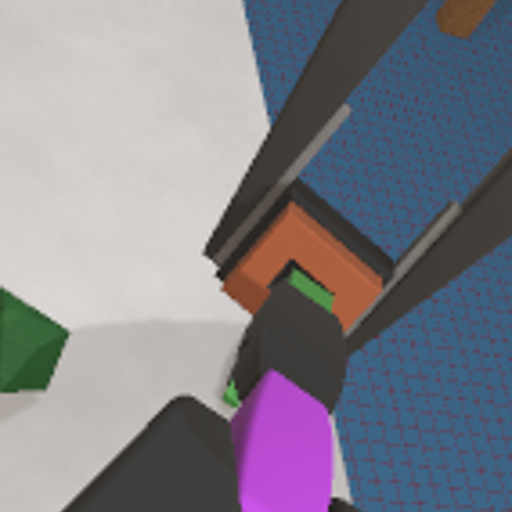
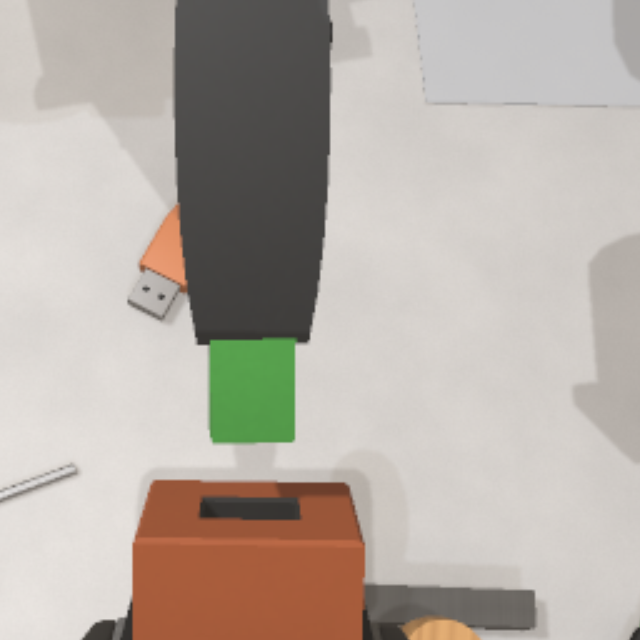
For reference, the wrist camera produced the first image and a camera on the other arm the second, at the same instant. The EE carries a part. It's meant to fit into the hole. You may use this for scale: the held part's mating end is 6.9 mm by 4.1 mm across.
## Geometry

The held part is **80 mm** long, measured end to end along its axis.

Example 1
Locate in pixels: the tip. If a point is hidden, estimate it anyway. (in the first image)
(305, 293)

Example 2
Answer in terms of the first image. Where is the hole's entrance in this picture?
(300, 290)

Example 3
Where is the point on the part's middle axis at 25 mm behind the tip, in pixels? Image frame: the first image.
(294, 347)

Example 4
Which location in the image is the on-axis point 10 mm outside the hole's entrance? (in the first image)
(297, 307)

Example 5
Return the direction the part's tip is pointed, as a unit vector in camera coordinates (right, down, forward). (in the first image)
[0.12, -0.38, 0.92]

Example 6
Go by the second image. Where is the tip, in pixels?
(251, 437)

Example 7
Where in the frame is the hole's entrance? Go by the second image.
(249, 507)

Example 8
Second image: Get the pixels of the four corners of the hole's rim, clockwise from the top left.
(205, 497), (294, 499), (296, 518), (202, 517)

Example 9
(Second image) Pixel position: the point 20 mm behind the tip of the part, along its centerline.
(250, 196)

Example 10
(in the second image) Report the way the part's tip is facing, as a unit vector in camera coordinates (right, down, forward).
[0.00, 0.99, 0.15]

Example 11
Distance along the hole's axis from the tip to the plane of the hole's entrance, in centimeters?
0.67 cm

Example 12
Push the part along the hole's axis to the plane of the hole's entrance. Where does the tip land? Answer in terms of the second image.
(250, 514)

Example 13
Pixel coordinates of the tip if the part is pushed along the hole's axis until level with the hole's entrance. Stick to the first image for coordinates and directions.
(307, 282)

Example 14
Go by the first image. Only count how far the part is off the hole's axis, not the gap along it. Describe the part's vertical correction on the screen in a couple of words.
Move it down

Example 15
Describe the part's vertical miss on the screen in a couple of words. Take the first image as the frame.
Too far up

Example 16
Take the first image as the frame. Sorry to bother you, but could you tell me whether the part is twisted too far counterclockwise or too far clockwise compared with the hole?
Counterclockwise

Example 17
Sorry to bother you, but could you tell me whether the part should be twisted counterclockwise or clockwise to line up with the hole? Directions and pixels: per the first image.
Clockwise

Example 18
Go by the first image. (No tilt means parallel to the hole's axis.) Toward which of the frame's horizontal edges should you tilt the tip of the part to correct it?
Toward the bottom edge

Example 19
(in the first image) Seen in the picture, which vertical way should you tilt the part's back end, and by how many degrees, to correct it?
Up, 2°
